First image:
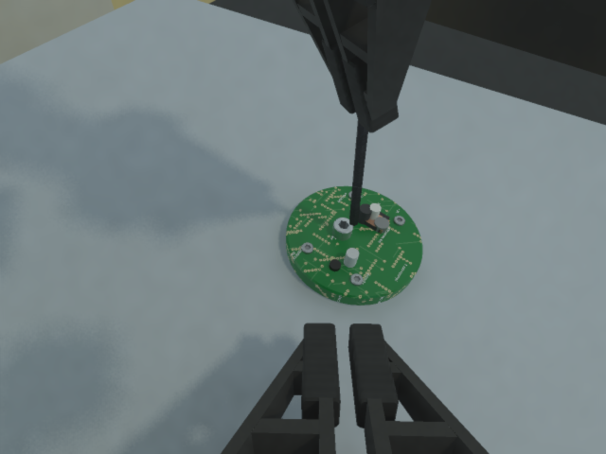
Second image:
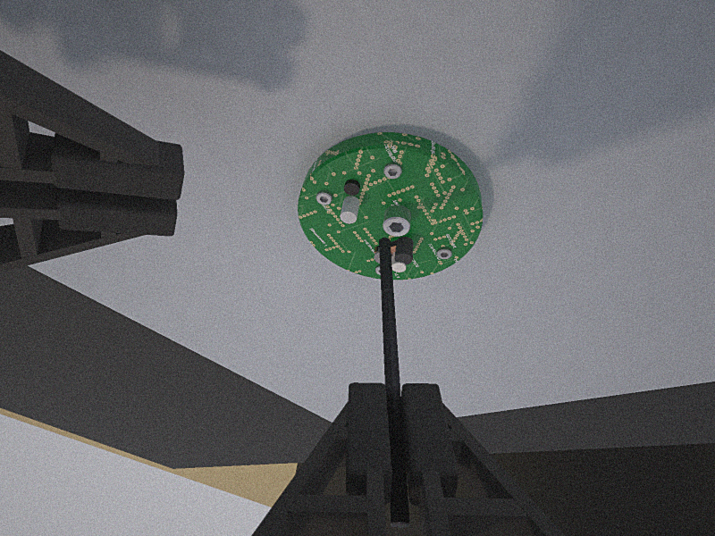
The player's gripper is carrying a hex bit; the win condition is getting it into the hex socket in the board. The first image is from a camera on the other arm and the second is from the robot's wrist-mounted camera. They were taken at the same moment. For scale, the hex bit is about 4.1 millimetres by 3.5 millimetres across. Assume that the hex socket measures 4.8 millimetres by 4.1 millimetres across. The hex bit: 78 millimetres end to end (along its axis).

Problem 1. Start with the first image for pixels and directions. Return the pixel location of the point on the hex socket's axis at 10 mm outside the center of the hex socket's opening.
(347, 210)
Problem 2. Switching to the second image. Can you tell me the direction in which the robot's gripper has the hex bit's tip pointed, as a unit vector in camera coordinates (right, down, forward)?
[0.02, -0.73, 0.68]
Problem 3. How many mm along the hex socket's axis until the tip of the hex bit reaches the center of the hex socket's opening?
4.2 mm
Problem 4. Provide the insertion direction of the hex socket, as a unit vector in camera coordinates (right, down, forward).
[0.14, -0.77, 0.62]
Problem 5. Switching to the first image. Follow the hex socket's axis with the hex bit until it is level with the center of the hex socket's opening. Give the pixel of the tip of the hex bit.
(351, 229)
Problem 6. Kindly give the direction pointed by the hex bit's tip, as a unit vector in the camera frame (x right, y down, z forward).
[0.04, 0.67, 0.74]
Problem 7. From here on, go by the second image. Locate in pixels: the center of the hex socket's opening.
(396, 227)
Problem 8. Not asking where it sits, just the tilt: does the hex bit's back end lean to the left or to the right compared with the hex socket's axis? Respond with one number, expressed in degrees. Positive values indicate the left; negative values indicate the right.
-7
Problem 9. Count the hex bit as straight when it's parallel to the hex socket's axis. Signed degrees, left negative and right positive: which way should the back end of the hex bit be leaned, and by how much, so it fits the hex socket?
-7°
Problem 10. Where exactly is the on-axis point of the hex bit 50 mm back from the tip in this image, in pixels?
(392, 387)
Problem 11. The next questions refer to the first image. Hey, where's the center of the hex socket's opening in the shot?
(343, 224)
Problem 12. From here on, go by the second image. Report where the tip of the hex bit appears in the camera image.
(384, 241)
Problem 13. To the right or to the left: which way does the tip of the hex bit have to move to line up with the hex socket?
right
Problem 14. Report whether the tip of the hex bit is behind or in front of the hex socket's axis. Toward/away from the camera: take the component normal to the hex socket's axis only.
behind
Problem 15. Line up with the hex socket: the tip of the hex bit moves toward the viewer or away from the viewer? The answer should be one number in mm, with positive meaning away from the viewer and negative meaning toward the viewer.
-2.2
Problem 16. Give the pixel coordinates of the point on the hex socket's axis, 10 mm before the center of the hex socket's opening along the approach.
(394, 251)
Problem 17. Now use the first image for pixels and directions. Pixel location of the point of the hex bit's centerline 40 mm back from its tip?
(361, 143)
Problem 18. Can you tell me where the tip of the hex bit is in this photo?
(353, 223)
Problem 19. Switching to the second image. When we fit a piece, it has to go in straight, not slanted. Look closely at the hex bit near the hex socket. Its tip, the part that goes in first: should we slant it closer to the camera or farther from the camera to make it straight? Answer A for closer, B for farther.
A
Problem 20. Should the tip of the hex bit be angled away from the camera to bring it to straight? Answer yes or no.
no
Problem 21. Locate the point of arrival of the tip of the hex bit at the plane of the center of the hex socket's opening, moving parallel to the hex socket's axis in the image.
(385, 231)
